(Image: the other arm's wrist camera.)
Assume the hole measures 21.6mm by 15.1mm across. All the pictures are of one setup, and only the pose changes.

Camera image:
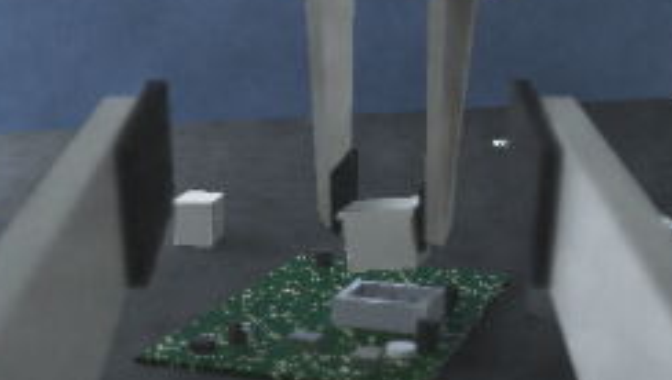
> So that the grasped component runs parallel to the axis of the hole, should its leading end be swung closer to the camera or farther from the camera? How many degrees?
0°
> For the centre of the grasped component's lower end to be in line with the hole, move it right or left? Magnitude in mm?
0.0 mm
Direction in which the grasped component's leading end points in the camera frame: [0.13, 0.98, 0.14]
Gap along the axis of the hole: 7.5 mm

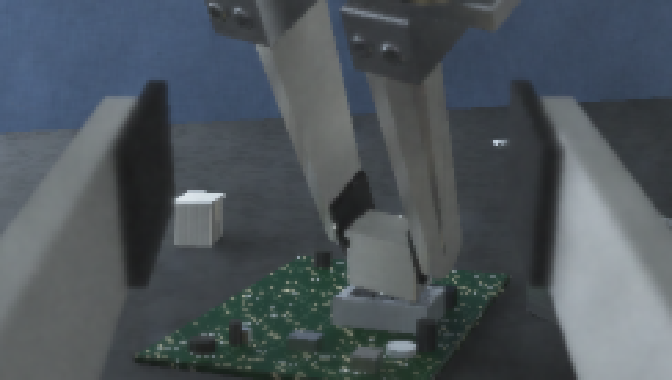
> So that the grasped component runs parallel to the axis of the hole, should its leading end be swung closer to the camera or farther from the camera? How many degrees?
Closer, 16°
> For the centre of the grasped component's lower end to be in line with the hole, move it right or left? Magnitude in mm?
Left, 0.2 mm
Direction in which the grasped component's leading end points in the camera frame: [-0.02, 0.91, 0.41]
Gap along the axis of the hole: 3.1 mm

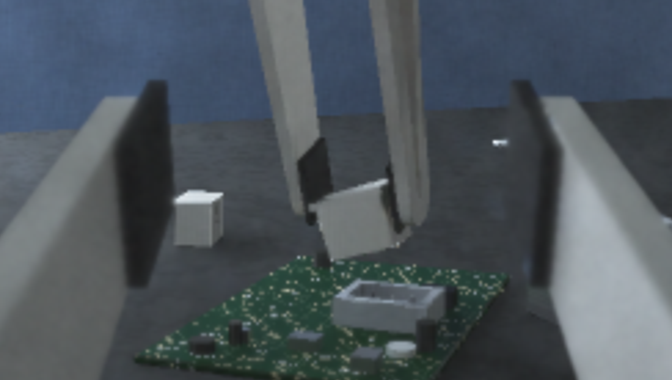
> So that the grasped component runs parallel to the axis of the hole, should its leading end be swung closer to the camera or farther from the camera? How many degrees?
Farther, 4°
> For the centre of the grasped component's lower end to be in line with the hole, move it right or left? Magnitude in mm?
Right, 5.2 mm
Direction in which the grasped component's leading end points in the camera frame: [0.30, 0.95, 0.05]
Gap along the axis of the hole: 13.0 mm

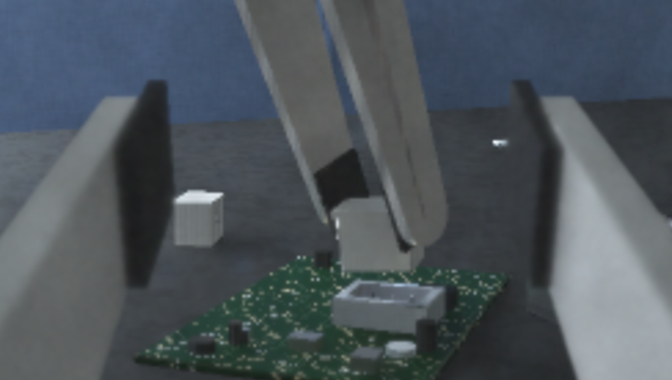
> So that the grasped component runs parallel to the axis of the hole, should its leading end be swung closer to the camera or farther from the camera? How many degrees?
Closer, 4°
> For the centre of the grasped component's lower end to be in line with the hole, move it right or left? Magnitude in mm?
Right, 1.9 mm
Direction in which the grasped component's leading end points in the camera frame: [0.11, 0.97, 0.21]
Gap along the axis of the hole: 9.2 mm

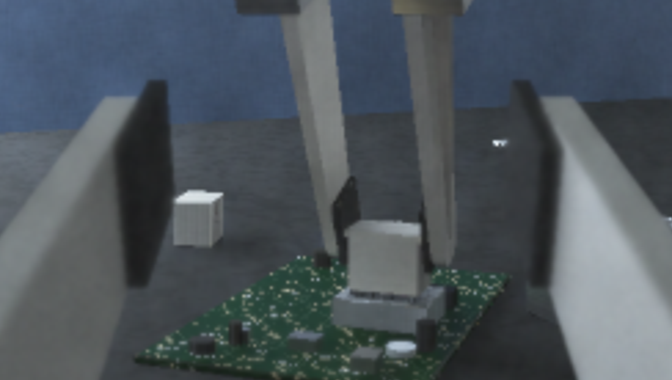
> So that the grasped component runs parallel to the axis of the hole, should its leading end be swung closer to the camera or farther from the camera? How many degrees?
0°
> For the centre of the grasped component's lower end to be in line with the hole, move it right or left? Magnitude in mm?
0.0 mm
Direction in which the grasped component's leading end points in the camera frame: [0.00, 0.99, 0.14]
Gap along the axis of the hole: 1.6 mm

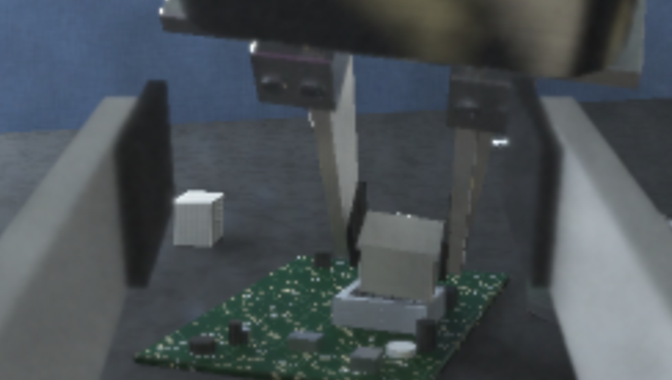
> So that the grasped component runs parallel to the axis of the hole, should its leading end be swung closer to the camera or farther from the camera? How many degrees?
Closer, 26°
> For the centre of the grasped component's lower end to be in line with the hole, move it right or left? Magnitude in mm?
Left, 2.6 mm
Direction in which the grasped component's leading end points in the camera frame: [-0.02, 0.83, 0.56]
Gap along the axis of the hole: 4.1 mm

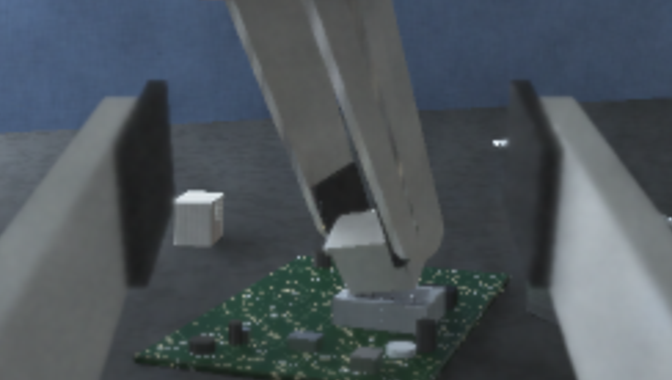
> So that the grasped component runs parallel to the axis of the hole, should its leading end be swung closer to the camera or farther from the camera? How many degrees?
Closer, 23°
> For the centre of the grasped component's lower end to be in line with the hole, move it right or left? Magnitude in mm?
Right, 0.7 mm
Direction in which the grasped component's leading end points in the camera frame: [0.34, 0.81, 0.48]
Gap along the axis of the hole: 5.5 mm

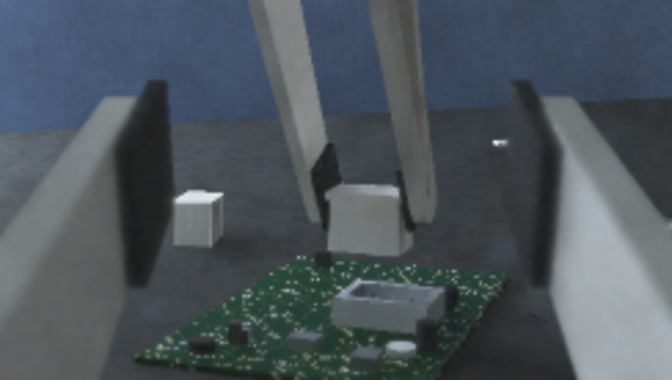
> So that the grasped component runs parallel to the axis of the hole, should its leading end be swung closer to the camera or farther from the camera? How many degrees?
0°
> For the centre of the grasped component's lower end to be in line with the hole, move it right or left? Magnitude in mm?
Right, 5.6 mm
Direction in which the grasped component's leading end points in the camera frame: [0.00, 0.99, 0.14]
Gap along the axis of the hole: 11.6 mm
